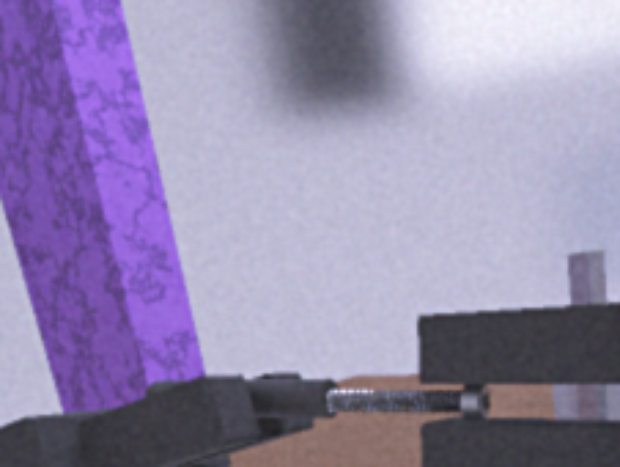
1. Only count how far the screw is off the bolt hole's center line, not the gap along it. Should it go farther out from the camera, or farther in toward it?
Farther out from the camera, 4.0 mm.
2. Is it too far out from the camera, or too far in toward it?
Too far in toward the camera, 4.0 mm.
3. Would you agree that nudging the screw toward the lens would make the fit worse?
Yes
